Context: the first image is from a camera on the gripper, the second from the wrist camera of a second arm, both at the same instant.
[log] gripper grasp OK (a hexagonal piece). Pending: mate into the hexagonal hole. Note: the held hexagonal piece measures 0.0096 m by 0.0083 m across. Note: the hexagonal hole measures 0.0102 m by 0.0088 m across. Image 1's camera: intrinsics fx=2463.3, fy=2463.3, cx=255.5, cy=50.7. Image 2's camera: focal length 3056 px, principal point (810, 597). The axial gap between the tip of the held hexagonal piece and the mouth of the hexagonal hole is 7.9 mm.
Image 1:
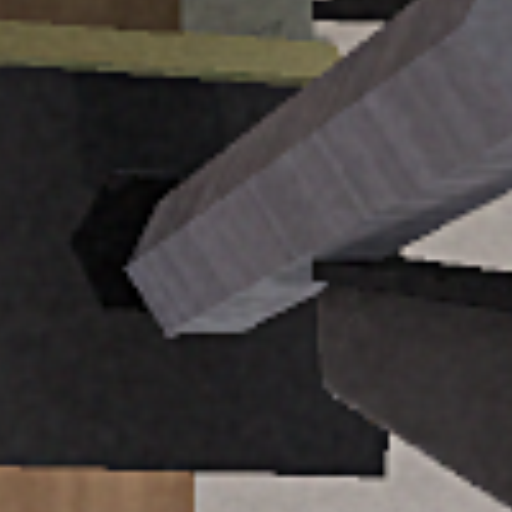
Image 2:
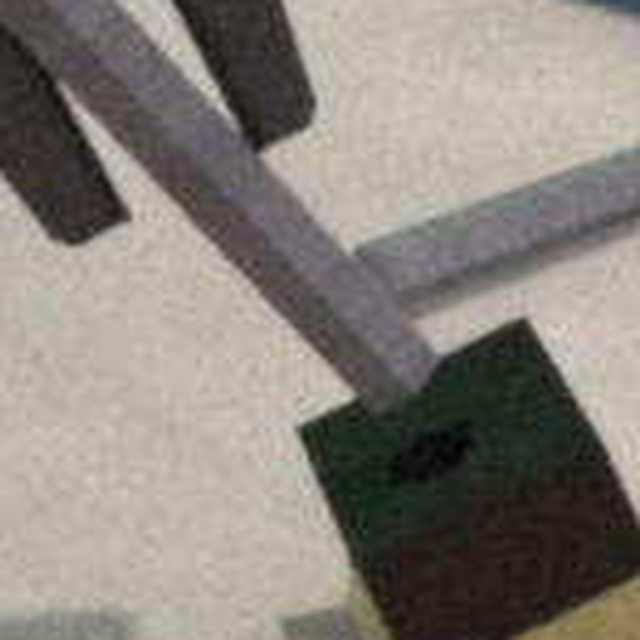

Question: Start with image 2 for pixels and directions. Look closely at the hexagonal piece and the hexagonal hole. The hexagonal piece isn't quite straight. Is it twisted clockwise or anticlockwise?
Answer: anticlockwise
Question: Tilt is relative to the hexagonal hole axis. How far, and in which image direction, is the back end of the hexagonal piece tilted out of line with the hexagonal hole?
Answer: 15° to the left
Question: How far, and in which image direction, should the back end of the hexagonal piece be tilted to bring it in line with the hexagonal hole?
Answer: 15° to the right
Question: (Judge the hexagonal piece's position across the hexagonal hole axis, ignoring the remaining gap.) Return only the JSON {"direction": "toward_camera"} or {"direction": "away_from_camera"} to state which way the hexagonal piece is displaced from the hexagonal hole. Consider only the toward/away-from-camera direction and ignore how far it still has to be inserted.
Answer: {"direction": "away_from_camera"}
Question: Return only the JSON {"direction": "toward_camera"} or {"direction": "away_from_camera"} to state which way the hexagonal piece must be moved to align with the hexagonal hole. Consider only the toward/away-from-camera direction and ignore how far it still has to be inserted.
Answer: {"direction": "toward_camera"}
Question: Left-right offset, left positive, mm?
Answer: -1 mm
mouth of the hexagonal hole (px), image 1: (149, 244)
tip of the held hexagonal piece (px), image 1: (199, 266)
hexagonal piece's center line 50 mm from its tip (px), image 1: (501, 72)
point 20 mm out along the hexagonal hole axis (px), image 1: (228, 270)
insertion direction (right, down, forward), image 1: [-0.27, 0.00, 0.96]
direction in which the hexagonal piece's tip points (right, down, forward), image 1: [-0.28, 0.25, 0.93]
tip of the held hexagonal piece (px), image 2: (400, 376)
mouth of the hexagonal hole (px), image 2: (430, 453)
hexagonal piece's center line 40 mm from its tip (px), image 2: (117, 71)
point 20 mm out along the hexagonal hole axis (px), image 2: (343, 281)
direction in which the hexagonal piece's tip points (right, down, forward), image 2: [0.54, 0.63, 0.56]
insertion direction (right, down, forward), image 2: [0.33, 0.76, 0.56]
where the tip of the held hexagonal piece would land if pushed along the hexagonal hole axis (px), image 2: (434, 443)
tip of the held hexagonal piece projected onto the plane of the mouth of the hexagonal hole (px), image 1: (169, 256)
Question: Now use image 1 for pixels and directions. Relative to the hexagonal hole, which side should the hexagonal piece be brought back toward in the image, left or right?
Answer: Left
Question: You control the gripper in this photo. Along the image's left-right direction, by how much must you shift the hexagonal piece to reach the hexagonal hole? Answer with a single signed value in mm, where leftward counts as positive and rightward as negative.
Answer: +1 mm
